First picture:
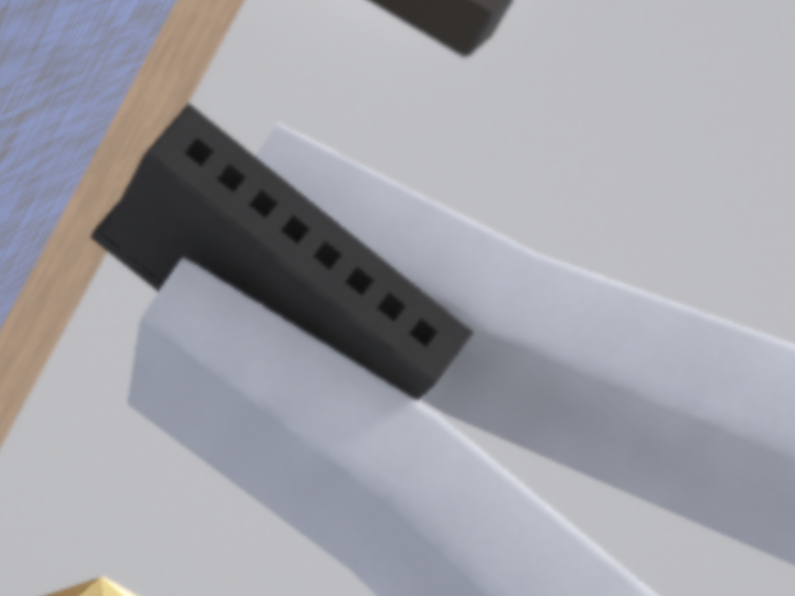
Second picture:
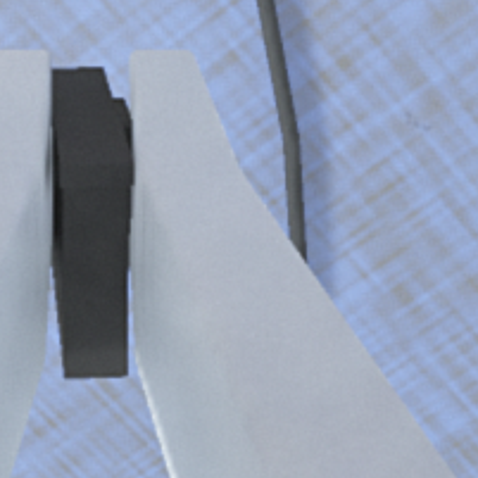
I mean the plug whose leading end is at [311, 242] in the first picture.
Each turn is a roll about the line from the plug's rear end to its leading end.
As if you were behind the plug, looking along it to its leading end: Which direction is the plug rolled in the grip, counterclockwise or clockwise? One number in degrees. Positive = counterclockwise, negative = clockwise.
+4
